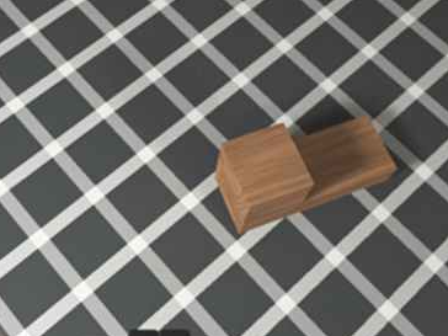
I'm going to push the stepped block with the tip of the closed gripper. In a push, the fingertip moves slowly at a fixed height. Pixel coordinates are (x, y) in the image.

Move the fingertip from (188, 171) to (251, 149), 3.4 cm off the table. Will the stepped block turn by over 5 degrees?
Yes

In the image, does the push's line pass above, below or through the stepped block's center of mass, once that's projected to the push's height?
Above it

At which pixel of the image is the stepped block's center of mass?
(288, 174)
